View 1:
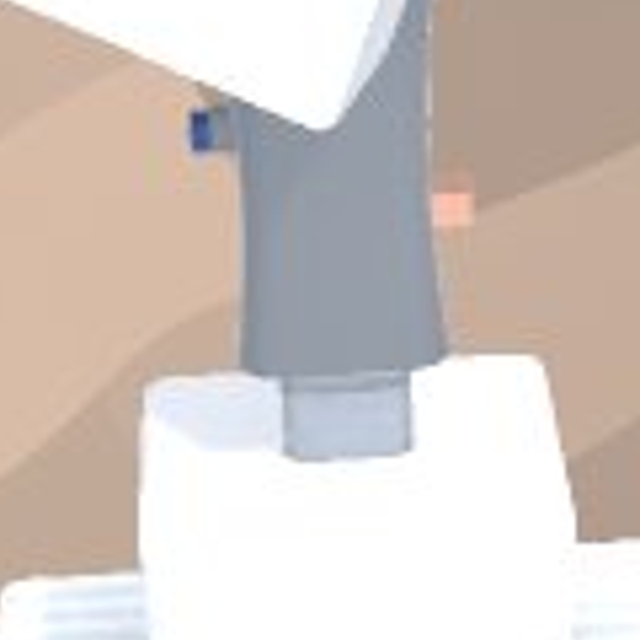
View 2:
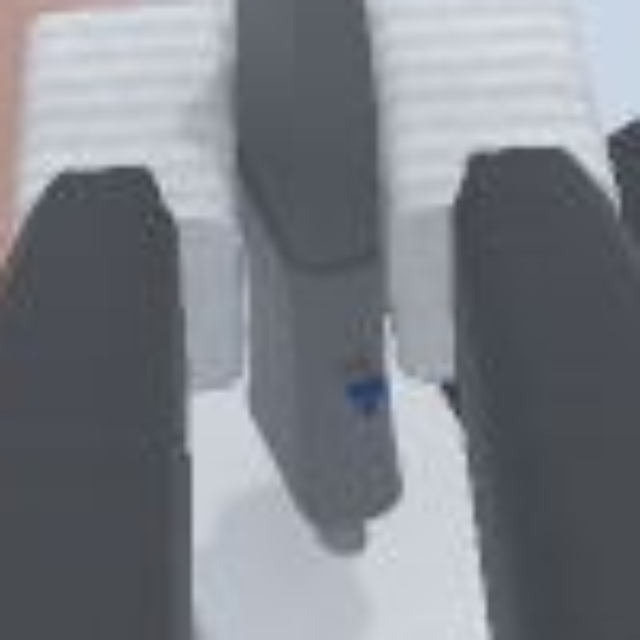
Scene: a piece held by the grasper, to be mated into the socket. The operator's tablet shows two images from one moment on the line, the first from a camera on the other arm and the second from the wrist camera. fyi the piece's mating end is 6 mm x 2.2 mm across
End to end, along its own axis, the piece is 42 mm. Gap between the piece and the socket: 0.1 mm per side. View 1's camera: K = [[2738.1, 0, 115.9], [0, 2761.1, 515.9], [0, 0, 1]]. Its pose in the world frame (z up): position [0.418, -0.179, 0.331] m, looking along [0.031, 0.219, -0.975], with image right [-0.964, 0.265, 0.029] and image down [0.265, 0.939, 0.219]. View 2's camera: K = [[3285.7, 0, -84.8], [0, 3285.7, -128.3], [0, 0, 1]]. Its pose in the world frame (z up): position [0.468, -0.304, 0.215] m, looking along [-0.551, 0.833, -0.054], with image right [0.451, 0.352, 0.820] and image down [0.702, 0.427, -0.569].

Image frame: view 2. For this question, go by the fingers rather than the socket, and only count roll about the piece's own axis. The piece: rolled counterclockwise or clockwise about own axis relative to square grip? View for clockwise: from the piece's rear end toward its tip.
counterclockwise
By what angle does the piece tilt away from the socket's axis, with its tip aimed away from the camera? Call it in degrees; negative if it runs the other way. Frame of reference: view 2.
0
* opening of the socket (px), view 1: (348, 446)
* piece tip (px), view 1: (349, 443)
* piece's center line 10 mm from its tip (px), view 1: (338, 251)
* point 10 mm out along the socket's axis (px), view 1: (337, 254)
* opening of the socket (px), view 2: (327, 504)
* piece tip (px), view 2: (327, 501)
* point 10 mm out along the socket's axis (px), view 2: (321, 383)
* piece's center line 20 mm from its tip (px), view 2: (313, 248)
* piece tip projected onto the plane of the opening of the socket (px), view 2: (327, 503)
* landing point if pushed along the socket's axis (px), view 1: (349, 446)
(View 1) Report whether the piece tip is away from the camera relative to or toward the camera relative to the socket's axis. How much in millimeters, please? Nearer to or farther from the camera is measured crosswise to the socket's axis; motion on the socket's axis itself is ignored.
0.0 mm
